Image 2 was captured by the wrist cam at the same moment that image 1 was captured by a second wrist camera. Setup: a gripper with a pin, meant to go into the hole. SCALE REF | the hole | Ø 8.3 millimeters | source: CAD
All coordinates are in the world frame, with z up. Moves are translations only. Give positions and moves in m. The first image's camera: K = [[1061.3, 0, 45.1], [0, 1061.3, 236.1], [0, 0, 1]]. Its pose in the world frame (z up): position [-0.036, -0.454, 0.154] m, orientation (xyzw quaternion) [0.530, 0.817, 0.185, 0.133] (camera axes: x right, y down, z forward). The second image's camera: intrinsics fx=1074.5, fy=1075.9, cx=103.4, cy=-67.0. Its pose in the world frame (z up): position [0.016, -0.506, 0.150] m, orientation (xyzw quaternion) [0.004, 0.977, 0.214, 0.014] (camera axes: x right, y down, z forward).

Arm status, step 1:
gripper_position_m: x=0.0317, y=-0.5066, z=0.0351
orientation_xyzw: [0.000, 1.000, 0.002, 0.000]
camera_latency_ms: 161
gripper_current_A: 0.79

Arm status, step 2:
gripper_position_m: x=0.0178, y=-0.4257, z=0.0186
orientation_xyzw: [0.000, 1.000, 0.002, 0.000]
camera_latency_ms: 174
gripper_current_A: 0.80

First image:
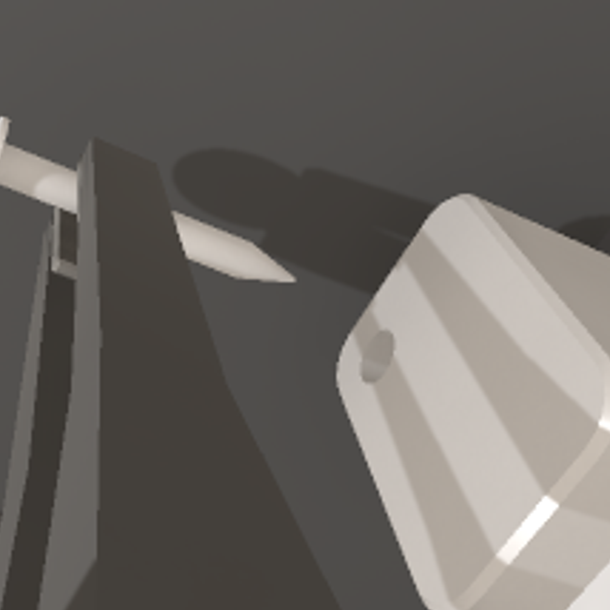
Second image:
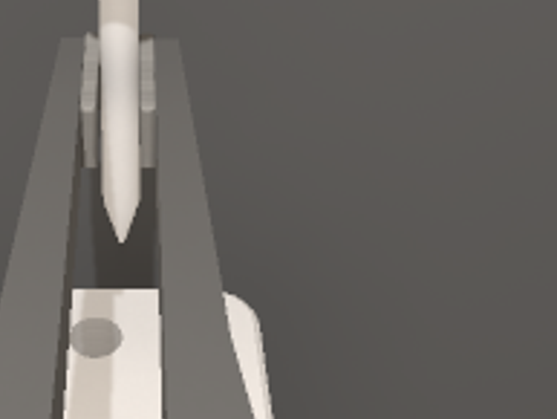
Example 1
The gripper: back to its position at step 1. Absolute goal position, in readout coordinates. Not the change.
x=0.0317, y=-0.5066, z=0.0351
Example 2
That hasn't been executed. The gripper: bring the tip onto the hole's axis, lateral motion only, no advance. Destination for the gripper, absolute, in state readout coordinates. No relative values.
x=0.0219, y=-0.4257, z=0.0232
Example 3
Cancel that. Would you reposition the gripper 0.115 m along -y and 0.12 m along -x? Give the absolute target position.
x=-0.1022, y=-0.5407, z=0.0186
